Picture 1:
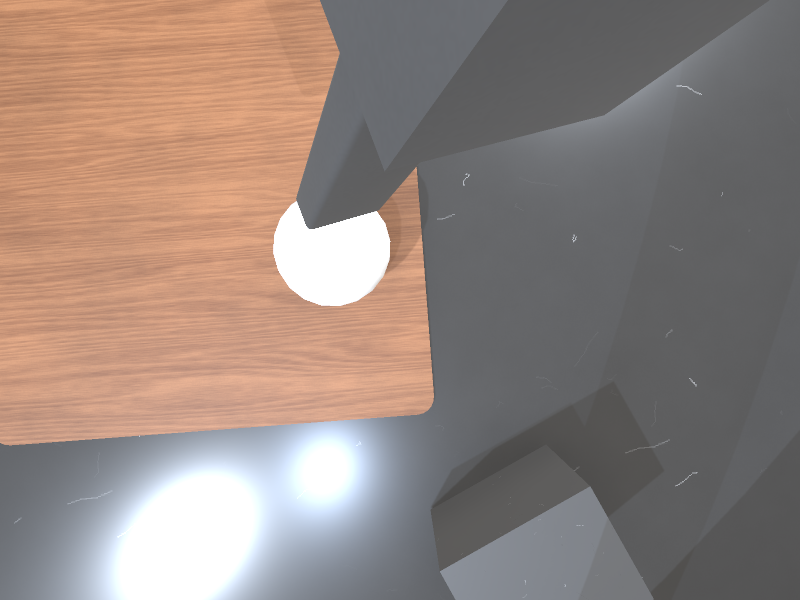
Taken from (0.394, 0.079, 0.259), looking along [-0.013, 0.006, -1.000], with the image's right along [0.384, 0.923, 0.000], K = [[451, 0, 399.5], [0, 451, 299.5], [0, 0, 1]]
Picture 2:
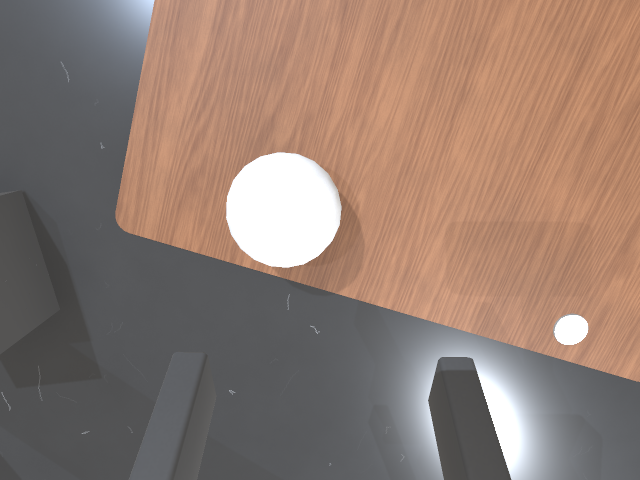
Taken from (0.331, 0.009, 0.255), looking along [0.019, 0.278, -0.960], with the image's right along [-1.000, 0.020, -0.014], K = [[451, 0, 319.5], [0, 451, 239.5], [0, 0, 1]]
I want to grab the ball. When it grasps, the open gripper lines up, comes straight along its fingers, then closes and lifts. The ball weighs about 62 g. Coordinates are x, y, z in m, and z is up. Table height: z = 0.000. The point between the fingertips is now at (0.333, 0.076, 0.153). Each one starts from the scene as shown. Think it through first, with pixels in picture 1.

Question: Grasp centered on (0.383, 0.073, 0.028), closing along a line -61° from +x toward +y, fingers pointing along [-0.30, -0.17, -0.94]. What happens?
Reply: Open fingertips: (346, 334) and (415, 247)
Their height above the table: 0.028 m
Way in: clear.
The fingers overlap it by 0.010 m from their tips.
They only catch its edge, so the first finger pushes it aside.
Answer: A finger catches its edge, and pushes it aside.

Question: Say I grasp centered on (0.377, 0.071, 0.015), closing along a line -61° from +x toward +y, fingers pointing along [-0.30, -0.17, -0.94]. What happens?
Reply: Open fingertips: (342, 324) and (407, 241)
Their height above the table: 0.015 m
Way in: clear.
The fingers overlap it by 0.025 m from their tips.
They meet a corner or a slope.
That's too steep for friction to hold.
Answer: It slips out as the fingers close.
